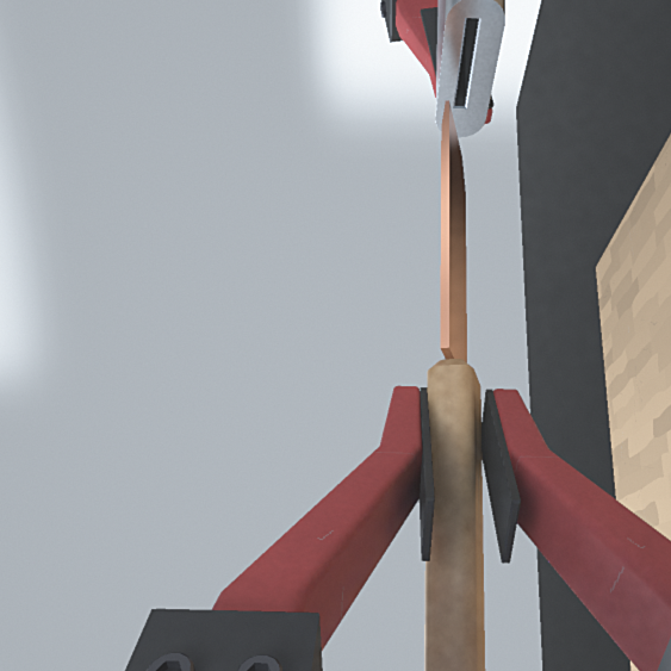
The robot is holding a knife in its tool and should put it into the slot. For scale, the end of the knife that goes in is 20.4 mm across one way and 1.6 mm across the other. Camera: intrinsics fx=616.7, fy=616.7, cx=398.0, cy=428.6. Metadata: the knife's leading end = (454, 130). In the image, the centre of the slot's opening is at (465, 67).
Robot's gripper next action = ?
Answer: Roll the knife 16° clockwise, as seen from its back end. Move the knife 2.3 mm right and 7.7 mm closer to the camera. Then guide it straight in.

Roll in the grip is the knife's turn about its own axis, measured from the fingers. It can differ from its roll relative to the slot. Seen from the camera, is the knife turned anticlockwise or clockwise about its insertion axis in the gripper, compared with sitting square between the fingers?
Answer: Anticlockwise

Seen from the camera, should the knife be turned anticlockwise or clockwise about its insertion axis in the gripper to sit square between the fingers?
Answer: Clockwise

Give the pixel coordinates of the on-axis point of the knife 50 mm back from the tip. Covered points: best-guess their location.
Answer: (454, 346)

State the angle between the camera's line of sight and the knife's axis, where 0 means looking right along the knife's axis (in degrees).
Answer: 48°

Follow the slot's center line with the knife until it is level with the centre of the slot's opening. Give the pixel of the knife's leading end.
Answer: (454, 97)

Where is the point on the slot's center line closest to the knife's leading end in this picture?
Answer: (465, 101)
